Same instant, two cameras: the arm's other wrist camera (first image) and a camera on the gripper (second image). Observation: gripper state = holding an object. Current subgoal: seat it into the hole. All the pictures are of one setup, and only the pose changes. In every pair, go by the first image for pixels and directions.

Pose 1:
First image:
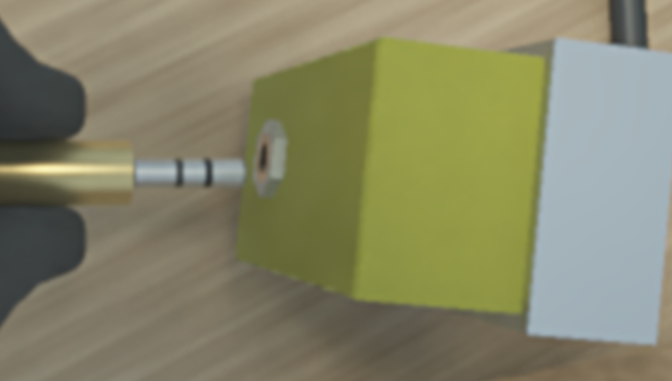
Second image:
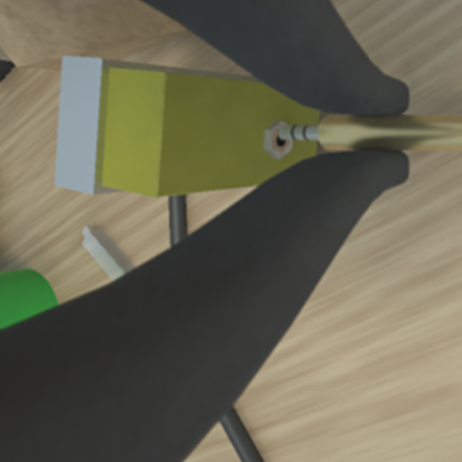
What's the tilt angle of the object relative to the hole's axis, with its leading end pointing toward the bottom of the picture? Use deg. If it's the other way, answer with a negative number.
-5.8
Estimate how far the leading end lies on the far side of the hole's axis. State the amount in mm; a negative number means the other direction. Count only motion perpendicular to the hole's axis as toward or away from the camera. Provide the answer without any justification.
-3.3

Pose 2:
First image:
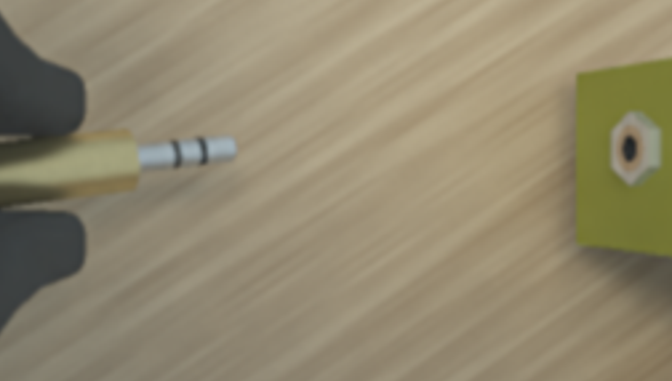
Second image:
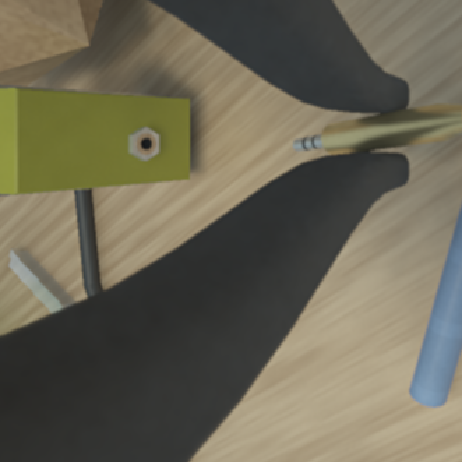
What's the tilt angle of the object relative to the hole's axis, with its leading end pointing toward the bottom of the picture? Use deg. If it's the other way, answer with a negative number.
-6.2
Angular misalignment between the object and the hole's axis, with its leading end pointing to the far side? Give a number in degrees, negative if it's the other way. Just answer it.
11.8
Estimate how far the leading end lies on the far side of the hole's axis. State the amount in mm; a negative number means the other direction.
2.7
